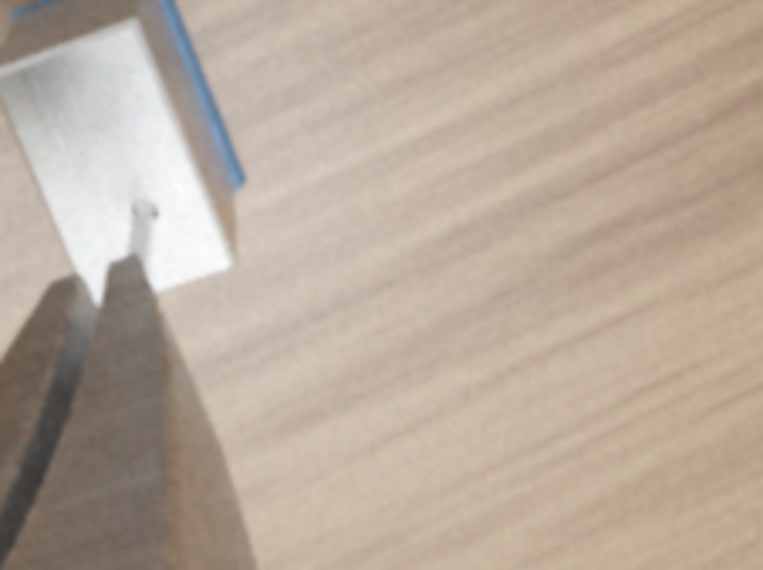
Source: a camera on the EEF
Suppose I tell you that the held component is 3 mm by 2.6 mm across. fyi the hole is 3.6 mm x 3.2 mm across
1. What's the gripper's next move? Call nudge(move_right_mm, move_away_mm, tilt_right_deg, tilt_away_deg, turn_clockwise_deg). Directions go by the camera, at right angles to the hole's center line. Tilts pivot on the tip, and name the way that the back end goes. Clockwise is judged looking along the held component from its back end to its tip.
nudge(0.1, 0.0, 0, 0, 0)
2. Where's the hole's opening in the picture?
(145, 213)
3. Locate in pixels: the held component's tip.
(143, 220)
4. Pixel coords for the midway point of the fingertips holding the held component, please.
(126, 337)
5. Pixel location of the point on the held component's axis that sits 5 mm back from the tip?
(141, 237)
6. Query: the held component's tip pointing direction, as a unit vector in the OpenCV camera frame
[0.05, -0.25, 0.97]
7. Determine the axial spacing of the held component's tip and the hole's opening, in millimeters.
2 mm
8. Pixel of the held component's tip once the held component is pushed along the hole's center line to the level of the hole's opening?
(144, 213)
